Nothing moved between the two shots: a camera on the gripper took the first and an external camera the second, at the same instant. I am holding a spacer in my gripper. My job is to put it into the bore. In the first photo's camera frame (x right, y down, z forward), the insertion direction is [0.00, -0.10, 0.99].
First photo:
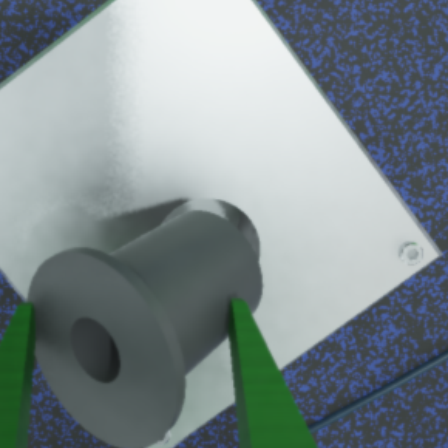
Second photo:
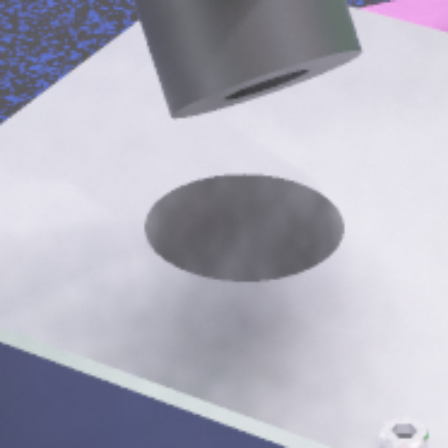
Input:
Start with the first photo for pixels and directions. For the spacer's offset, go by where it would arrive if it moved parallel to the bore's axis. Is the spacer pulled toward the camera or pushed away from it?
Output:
pulled

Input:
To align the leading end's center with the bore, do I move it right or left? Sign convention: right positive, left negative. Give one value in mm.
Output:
0.5

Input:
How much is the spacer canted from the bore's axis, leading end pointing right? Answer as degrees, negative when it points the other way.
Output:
38.7

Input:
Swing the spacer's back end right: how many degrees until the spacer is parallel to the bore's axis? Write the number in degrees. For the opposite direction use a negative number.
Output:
38.7
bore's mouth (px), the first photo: (207, 250)
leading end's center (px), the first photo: (209, 268)
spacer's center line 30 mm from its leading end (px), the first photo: (98, 347)
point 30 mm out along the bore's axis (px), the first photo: (225, 316)
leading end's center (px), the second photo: (266, 85)
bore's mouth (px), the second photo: (244, 226)
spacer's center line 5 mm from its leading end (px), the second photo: (252, 41)
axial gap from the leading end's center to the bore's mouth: 16.7 mm
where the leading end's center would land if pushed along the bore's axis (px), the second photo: (263, 215)
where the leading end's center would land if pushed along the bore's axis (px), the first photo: (201, 237)

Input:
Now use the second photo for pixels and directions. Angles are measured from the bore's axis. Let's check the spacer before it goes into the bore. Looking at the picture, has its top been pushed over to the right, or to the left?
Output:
Left
